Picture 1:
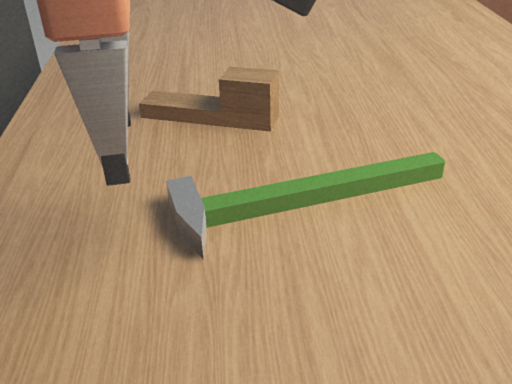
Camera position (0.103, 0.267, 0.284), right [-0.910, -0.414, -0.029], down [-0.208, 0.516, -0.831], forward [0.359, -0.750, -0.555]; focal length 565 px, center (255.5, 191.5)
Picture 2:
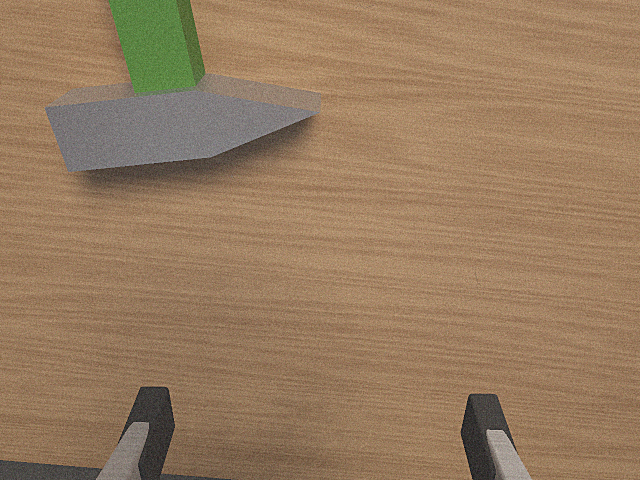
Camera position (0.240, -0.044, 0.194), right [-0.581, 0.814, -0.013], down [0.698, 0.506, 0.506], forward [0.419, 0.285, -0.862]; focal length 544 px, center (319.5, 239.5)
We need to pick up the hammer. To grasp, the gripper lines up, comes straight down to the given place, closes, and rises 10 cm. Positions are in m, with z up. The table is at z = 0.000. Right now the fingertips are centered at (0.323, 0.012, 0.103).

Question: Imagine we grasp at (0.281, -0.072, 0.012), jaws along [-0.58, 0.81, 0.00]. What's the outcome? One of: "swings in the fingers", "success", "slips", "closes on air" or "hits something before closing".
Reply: success
